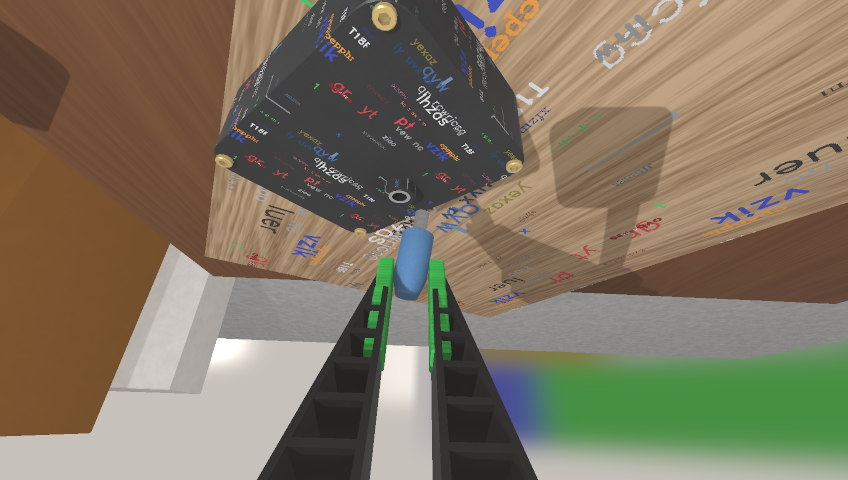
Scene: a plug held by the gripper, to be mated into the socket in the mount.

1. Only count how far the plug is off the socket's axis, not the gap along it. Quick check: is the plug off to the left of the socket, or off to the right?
It's off to the right.
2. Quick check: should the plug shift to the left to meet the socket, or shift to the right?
It should shift to the left.
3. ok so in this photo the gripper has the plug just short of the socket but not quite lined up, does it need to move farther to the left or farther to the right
farther to the left
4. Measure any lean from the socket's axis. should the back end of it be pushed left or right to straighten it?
right
